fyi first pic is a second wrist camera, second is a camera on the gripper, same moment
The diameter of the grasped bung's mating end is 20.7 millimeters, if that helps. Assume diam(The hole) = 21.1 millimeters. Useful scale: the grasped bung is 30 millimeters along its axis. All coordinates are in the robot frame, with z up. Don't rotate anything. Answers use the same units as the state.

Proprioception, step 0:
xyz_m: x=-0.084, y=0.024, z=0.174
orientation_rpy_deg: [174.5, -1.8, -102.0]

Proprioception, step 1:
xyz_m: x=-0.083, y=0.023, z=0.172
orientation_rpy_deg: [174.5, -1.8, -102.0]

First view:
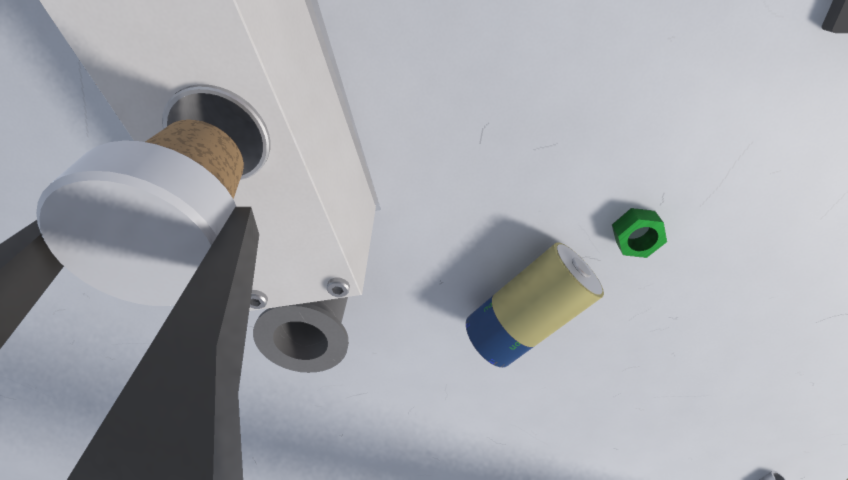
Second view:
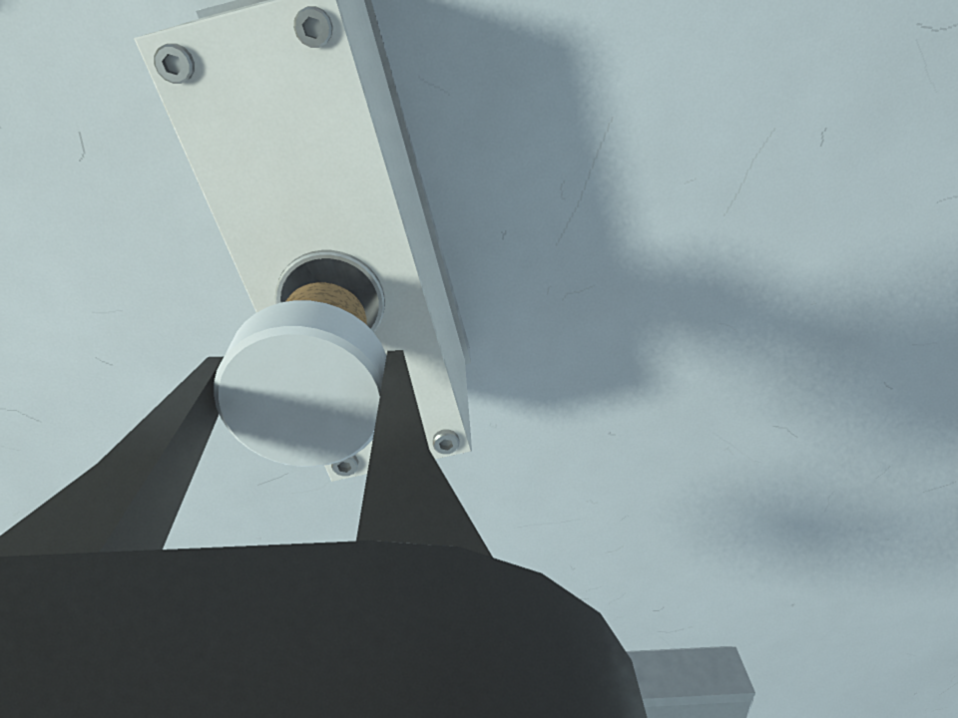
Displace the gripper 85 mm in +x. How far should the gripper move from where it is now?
x=0.085, y=0.000, z=0.000
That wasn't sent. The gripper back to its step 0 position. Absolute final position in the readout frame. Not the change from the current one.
x=-0.084, y=0.024, z=0.174
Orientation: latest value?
[174.5, -1.8, -102.0]
